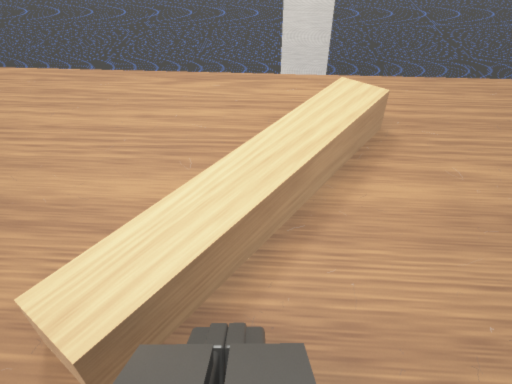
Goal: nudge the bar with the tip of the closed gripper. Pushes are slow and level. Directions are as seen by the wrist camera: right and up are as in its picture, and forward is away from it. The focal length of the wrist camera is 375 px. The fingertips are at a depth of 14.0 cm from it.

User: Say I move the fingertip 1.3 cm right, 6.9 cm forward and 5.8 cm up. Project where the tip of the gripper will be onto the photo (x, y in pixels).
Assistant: (260, 188)

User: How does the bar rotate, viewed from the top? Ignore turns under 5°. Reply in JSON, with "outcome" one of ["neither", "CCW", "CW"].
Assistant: {"outcome": "CW"}

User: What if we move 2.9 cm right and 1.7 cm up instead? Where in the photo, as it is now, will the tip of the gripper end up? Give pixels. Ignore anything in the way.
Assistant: (305, 296)

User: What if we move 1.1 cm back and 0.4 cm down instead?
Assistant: (226, 367)

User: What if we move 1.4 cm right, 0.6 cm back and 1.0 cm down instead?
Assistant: (265, 377)

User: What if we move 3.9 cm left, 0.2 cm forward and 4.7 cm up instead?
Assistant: (125, 217)

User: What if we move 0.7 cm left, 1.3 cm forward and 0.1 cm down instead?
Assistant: (214, 331)

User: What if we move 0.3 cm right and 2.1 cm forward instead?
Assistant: (240, 322)

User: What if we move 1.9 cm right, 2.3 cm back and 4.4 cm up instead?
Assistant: (282, 232)
